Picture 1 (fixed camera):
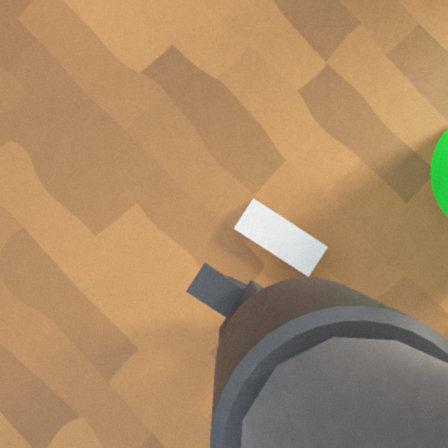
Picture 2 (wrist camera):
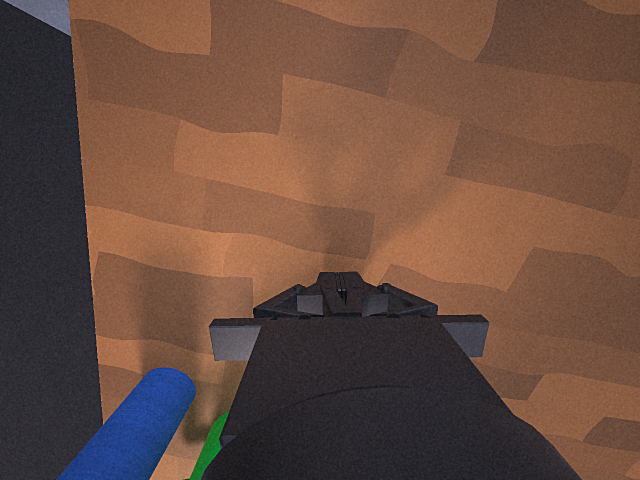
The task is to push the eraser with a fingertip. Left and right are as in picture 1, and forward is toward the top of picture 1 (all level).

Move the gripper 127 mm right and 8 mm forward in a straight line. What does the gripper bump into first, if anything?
The cylinder
